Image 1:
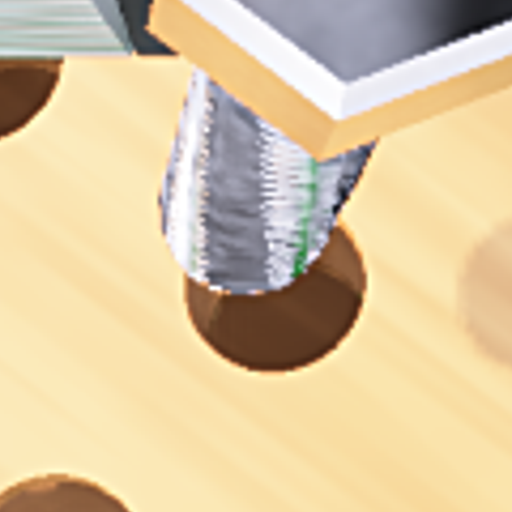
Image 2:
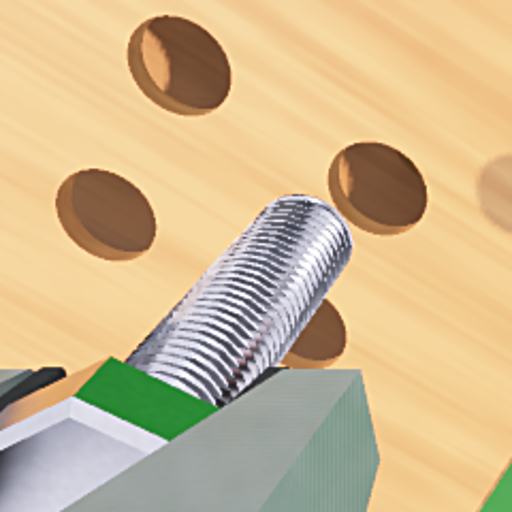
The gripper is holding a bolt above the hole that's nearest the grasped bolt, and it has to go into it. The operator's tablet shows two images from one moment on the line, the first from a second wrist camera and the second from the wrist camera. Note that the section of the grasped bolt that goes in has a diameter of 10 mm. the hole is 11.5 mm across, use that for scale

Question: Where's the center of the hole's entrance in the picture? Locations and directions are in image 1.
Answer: (274, 281)

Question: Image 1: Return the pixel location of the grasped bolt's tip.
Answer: (243, 213)

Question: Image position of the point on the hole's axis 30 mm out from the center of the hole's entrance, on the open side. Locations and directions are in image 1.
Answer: (242, 167)

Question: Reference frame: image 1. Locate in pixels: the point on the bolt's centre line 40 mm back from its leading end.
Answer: (318, 25)

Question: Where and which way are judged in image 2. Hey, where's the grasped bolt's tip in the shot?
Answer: (306, 236)

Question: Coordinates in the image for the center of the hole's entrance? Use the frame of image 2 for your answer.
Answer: (377, 189)

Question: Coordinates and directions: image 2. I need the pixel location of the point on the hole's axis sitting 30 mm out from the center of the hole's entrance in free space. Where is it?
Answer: (260, 283)

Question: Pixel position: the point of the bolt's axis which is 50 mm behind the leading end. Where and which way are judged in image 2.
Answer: (132, 454)

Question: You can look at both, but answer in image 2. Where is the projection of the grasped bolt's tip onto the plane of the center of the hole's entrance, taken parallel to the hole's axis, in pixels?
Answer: (370, 186)

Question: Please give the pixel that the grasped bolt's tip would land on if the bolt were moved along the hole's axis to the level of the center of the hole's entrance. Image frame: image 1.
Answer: (262, 275)

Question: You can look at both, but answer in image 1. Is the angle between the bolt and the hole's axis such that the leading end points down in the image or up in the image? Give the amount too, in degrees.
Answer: 0 deg

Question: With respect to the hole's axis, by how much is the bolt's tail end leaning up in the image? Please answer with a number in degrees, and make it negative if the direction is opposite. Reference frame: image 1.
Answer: 0

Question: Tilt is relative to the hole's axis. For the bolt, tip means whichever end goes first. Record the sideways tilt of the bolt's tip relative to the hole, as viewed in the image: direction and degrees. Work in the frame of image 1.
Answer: Left, 9°

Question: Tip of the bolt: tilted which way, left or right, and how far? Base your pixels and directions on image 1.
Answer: 9° to the left

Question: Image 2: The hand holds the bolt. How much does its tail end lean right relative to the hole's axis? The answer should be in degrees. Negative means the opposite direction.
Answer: 9

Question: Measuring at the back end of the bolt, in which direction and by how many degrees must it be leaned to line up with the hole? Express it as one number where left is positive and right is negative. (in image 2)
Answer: +9°
